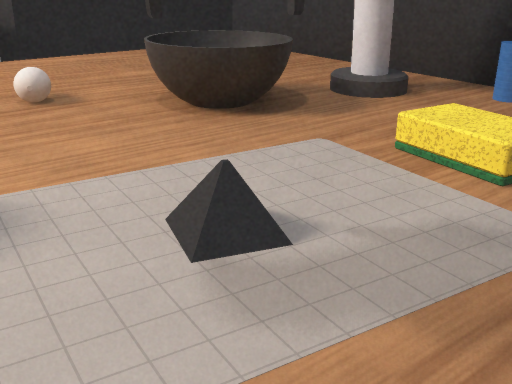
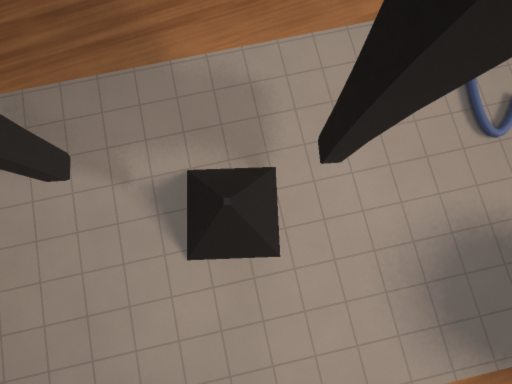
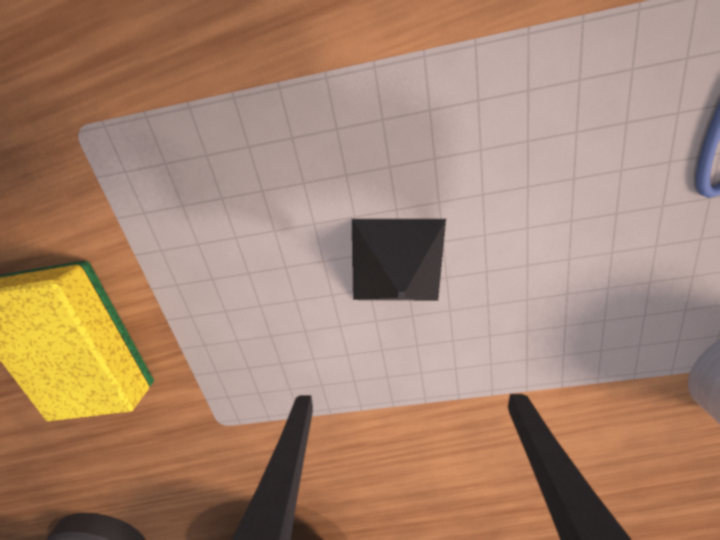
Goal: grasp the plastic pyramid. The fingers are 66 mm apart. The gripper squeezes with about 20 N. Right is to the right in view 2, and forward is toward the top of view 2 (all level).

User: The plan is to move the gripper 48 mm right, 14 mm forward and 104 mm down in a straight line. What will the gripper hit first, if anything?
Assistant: The plastic pyramid
